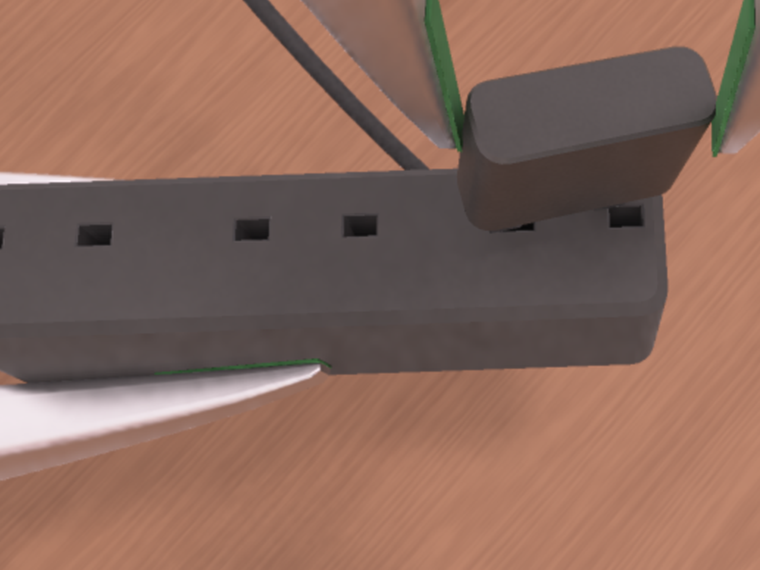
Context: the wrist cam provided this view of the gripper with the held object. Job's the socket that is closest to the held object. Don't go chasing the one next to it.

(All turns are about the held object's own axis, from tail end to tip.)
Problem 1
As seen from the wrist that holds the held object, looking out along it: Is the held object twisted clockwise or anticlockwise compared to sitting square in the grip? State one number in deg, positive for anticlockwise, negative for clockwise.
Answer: 17
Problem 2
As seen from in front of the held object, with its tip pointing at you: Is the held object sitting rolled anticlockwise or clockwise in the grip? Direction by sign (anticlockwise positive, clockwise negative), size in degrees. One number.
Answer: -17
